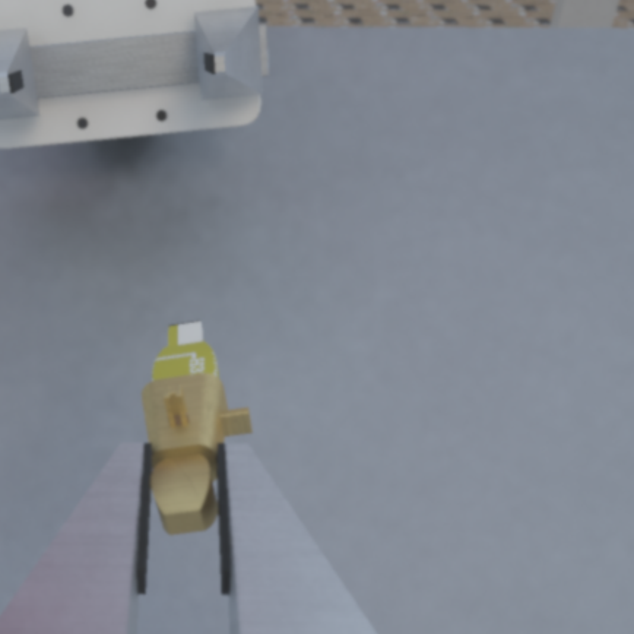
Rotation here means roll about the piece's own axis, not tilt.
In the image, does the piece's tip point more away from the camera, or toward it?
away
